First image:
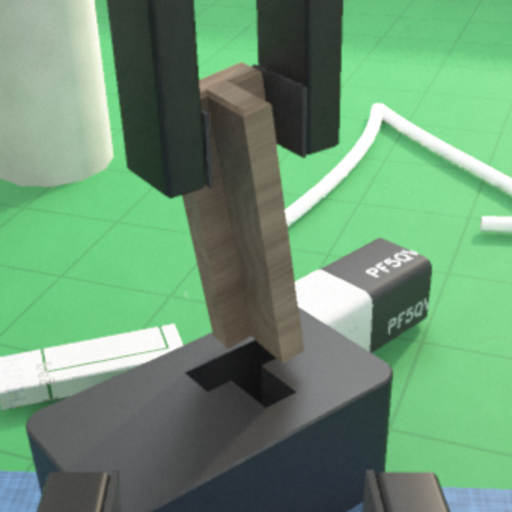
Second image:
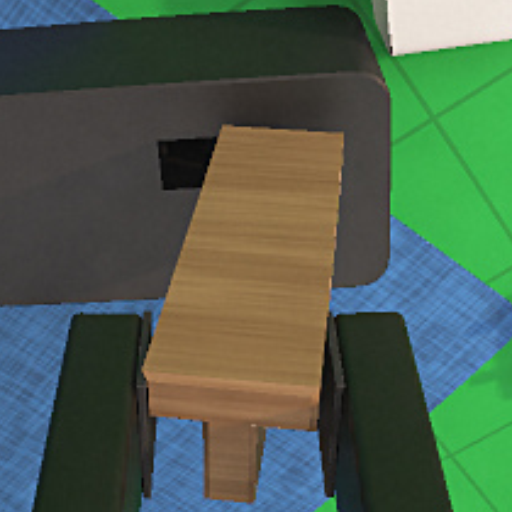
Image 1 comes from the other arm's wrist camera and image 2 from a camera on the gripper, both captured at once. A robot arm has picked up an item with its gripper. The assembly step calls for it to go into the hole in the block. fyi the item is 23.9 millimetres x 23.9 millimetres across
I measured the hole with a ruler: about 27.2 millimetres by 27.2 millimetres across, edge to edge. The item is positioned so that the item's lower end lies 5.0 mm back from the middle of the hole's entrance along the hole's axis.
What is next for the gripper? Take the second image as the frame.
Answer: Tilt the item's back end 8.5° right, pivoting on its tip. Twist it 4.1° counterclockwise, as seen from its back end. Shift the item 11 mm left and 5 mm away from the camera. Then guide it straight in.
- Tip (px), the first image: (269, 338)
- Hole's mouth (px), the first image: (251, 376)
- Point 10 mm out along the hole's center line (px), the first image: (250, 347)
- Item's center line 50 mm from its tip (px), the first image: (244, 190)
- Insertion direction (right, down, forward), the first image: [0.05, 0.81, 0.58]
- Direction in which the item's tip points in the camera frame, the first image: [0.16, 0.74, 0.65]
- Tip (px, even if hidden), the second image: (281, 180)
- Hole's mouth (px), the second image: (228, 195)
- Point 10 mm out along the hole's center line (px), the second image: (228, 219)
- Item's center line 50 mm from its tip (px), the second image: (252, 331)
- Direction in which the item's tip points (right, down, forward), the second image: [0.15, -0.48, 0.87]
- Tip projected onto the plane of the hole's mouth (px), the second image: (280, 168)
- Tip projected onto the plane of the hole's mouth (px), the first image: (269, 353)
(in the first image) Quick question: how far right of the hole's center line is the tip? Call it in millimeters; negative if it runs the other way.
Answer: +6
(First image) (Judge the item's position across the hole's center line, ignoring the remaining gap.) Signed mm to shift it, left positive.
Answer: 6 mm
